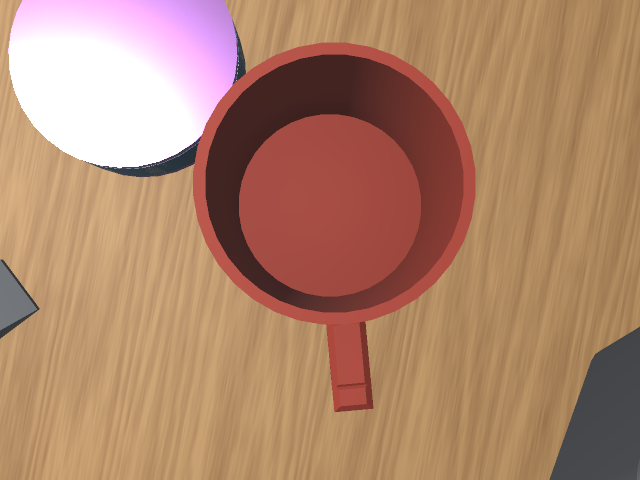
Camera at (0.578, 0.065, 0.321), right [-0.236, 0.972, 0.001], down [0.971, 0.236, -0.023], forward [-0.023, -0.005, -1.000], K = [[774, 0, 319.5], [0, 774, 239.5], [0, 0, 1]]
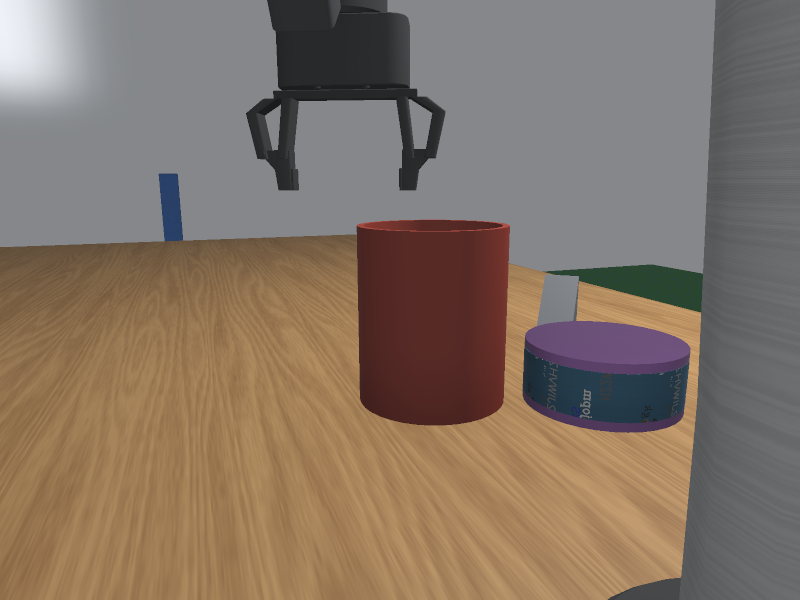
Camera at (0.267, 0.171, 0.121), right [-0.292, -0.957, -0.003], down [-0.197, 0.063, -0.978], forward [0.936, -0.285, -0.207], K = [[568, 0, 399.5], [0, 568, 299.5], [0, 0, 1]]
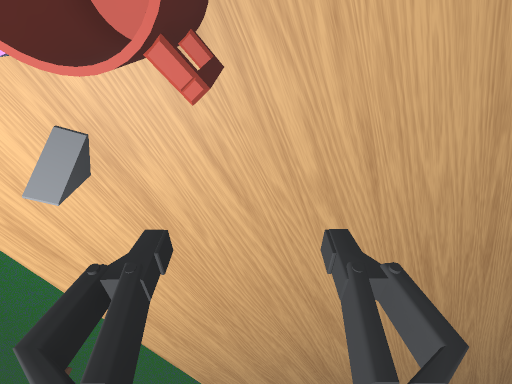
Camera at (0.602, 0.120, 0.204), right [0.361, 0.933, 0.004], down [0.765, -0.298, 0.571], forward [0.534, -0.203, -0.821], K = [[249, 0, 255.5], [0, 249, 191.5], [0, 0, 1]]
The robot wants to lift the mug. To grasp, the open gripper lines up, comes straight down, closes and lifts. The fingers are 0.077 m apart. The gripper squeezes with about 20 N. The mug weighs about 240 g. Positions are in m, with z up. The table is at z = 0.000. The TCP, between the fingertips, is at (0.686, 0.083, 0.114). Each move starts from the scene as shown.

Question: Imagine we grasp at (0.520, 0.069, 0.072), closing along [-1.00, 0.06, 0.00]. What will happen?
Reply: It's held firmly, and lifts cleanly.

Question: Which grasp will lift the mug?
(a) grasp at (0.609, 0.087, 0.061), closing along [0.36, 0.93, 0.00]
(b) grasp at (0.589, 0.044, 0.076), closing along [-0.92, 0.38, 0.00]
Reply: (b)

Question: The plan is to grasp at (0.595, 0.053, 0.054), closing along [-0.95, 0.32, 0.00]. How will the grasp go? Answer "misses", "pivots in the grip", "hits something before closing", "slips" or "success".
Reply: success

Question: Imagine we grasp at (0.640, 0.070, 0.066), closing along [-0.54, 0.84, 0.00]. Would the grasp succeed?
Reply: No.

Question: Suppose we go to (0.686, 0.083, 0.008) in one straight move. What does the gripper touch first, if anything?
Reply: Nothing

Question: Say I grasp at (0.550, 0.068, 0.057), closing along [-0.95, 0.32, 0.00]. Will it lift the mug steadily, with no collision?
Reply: No.

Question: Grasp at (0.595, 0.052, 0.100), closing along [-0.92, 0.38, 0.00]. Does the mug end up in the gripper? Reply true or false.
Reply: false

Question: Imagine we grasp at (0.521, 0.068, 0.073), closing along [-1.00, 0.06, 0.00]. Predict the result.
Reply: It's held firmly, and lifts cleanly.

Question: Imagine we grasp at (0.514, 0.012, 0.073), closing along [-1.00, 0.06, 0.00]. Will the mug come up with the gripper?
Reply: No

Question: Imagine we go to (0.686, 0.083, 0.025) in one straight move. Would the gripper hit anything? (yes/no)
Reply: no
